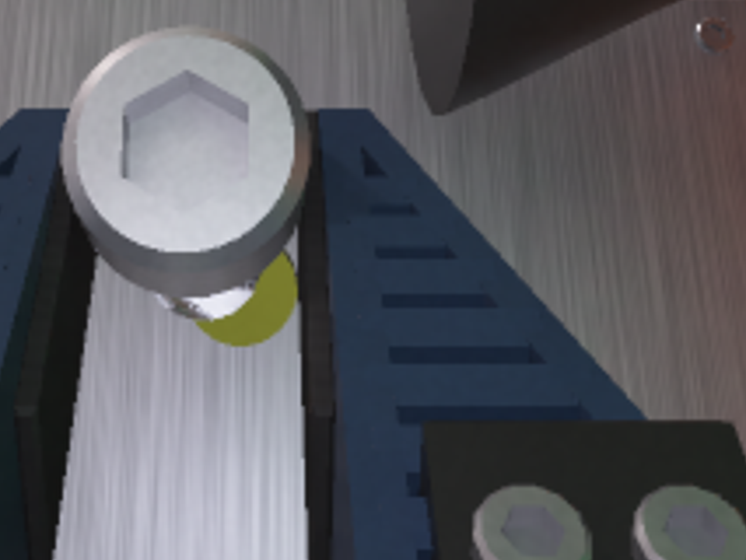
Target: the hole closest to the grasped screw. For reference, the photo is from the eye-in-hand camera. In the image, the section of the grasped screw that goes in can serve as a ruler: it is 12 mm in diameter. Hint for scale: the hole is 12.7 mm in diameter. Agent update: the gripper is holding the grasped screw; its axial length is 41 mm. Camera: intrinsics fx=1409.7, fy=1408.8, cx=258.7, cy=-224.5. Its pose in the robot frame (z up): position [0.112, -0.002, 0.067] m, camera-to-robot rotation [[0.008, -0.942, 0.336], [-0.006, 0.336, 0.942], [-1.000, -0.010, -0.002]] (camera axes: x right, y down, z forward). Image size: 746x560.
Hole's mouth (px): (241, 285)
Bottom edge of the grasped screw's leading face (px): (202, 320)
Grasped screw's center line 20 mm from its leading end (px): (196, 209)
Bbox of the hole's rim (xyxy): [184, 227, 297, 345]
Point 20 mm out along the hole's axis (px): (240, 245)

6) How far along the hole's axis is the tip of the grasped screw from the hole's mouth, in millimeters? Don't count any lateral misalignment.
Unclear from nearly end-on: probably 16 to 33 mm. A look from the side would help.
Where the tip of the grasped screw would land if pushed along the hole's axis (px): (208, 296)
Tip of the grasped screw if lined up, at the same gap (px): (240, 246)

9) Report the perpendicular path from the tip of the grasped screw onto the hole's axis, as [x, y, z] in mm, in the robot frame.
[1.2, 0.2, -3.6]

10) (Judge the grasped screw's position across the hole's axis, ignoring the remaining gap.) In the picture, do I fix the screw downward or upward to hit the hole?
Fix it upward in the picture.

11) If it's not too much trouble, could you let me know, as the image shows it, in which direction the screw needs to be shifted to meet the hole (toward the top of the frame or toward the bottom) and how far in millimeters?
Toward the top of the frame, 1 mm

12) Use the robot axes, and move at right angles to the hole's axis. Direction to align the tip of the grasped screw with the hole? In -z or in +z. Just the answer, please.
-z

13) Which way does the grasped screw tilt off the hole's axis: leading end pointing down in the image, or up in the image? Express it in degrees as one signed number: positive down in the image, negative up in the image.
0

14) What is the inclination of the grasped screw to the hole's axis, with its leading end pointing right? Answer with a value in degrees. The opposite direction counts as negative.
0

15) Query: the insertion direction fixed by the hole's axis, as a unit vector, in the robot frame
[-0.19, 0.98, 0.00]
